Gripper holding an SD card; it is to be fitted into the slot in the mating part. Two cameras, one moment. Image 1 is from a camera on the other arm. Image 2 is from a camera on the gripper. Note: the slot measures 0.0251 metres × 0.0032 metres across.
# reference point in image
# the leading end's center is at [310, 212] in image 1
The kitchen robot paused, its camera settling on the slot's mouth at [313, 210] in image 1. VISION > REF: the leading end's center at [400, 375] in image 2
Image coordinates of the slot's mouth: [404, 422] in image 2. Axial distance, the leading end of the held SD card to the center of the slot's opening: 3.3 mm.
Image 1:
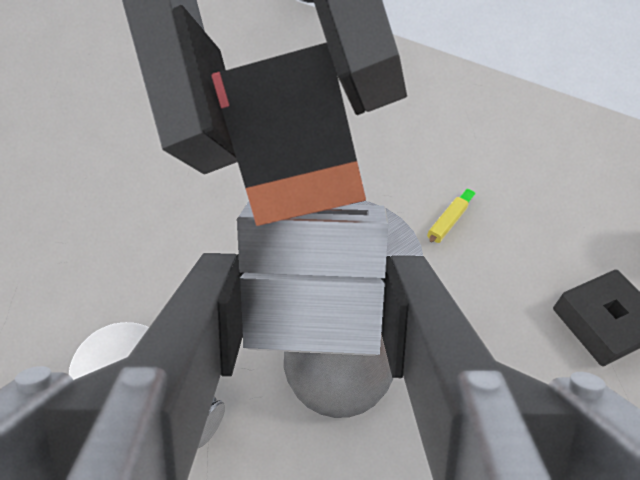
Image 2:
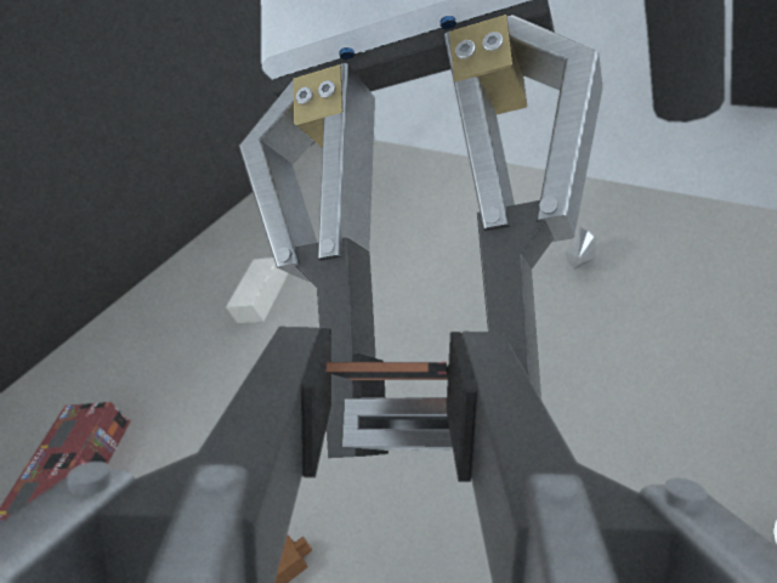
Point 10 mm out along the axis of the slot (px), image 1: [314, 169]
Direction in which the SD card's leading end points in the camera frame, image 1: [0.25, 0.93, 0.27]
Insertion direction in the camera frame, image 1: [-0.01, 0.93, 0.37]
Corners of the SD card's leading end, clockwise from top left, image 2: [352, 371], [449, 371], [449, 380], [352, 380]
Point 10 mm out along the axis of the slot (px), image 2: [390, 419]
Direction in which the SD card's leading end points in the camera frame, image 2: [0.12, 0.19, 0.98]
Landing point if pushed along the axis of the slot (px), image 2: [405, 377]
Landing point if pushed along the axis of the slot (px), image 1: [310, 227]

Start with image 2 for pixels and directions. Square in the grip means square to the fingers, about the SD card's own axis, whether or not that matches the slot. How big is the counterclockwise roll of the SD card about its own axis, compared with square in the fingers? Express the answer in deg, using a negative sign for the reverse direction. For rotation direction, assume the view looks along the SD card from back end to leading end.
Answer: 1

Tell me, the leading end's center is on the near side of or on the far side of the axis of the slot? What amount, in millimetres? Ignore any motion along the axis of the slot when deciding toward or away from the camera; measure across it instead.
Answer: 3 mm to the far side

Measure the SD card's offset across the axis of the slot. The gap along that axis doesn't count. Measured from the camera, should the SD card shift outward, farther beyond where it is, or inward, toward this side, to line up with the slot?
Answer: Inward

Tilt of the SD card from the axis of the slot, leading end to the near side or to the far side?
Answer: Far side

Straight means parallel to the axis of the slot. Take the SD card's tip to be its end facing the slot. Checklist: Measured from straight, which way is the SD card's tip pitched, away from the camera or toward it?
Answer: The tip is pitched 16° away from the camera.

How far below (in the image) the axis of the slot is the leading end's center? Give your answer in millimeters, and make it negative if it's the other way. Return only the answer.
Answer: -11

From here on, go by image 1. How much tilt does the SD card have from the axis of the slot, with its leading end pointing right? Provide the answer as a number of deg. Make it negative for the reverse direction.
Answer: 15
